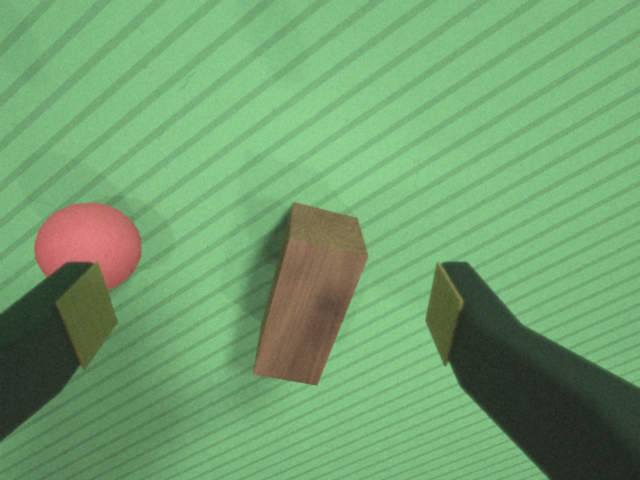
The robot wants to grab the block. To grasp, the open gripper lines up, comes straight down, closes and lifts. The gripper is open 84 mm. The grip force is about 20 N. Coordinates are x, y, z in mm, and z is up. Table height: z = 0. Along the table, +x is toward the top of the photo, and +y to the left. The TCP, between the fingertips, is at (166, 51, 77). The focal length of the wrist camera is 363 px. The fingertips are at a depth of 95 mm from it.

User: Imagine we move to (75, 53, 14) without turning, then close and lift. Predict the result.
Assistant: It slips out as the fingers close.
